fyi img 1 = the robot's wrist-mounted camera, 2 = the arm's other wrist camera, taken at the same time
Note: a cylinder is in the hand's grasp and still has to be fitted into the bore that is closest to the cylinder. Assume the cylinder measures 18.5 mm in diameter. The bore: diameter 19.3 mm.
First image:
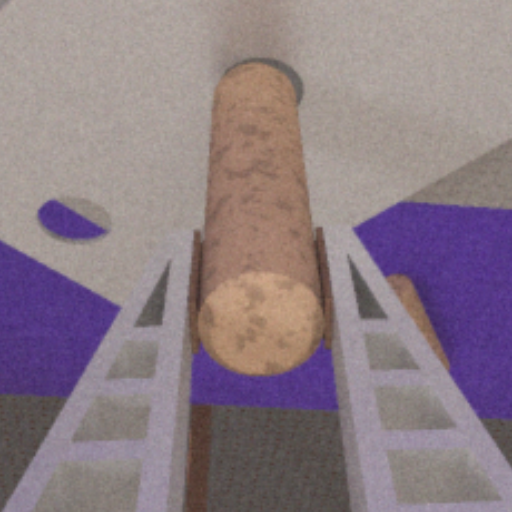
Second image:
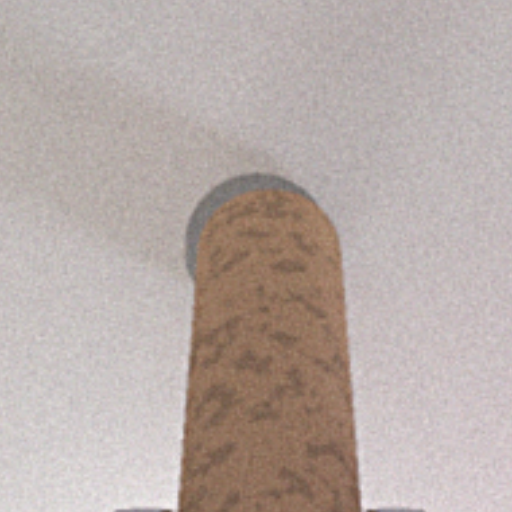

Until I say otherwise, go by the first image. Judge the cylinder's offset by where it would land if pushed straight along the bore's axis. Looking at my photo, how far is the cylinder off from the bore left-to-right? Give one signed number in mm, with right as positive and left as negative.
-1.4 mm
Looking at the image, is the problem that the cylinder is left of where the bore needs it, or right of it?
It's left of it.
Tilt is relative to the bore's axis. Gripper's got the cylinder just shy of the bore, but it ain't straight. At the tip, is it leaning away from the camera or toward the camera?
Away
